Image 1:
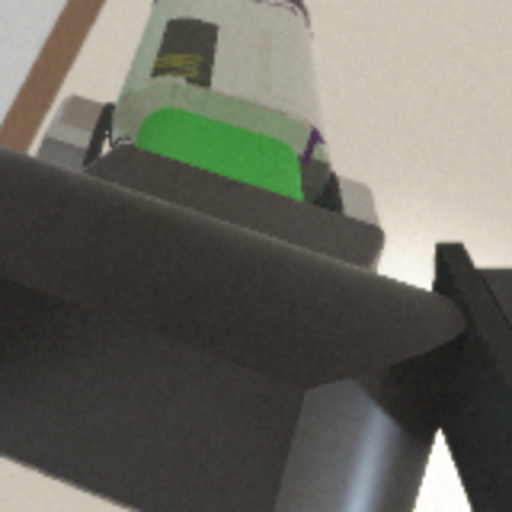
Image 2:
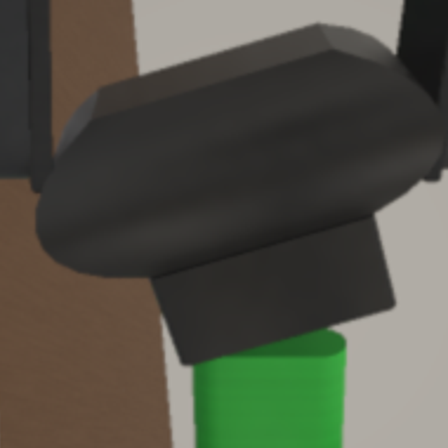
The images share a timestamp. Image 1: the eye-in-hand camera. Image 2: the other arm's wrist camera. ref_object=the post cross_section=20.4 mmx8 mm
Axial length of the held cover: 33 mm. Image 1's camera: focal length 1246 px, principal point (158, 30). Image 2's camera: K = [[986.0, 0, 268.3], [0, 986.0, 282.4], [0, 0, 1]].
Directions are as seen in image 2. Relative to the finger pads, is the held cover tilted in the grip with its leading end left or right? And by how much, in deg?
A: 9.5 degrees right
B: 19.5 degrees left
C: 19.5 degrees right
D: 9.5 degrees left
C
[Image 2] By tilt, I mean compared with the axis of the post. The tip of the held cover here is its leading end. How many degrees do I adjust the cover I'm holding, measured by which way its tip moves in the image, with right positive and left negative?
-15.3°
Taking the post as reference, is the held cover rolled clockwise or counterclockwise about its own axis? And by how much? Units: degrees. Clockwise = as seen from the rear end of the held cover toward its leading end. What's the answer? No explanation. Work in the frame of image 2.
4.6 degrees counterclockwise
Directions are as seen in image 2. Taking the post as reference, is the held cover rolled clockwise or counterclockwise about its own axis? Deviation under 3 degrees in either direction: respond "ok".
counterclockwise
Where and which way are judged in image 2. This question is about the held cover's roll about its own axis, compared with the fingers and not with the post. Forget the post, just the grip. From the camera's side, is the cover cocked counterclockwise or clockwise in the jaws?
clockwise
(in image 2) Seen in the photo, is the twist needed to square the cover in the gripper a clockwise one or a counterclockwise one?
It's a counterclockwise twist.
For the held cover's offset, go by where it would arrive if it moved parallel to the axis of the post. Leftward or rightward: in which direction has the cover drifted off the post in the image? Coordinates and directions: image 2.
Rightward
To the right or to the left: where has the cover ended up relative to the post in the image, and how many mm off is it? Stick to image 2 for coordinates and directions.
To the right, 1.9 mm
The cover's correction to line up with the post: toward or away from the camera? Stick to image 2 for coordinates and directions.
Toward
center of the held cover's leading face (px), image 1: (230, 255)
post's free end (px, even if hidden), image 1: (209, 247)
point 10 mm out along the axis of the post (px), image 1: (204, 291)
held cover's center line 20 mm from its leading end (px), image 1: (163, 336)
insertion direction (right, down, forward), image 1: [0.08, -0.24, 0.97]
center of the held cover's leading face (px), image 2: (283, 310)
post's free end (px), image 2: (268, 341)
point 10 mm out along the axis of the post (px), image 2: (268, 272)
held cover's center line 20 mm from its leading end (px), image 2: (240, 171)
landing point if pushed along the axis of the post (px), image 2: (283, 336)
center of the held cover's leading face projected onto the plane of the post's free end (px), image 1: (231, 239)
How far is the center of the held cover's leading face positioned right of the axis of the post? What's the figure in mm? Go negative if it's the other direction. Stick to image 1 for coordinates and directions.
+2.2
